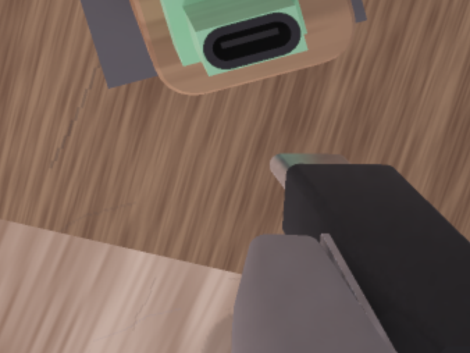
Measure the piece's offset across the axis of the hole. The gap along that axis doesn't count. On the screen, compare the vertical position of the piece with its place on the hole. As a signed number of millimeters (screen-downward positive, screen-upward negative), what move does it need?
-9.3 mm
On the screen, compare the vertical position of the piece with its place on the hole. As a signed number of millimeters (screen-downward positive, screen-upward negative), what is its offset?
+9.3 mm
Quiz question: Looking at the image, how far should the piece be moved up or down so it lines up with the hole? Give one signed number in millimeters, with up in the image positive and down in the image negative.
+9.3 mm
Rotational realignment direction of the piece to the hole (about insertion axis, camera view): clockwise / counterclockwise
counterclockwise
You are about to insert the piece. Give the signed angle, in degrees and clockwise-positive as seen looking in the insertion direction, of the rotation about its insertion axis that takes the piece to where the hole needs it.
-19°
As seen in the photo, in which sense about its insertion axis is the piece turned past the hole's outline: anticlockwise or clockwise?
clockwise
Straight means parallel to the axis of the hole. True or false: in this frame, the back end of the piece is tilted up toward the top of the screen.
True
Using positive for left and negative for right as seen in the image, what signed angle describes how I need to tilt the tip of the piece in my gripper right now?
-5°
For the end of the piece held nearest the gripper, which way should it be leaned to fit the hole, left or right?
left
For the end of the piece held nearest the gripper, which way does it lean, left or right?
right
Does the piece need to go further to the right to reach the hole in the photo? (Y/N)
N
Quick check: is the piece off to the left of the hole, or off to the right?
It's off to the right.
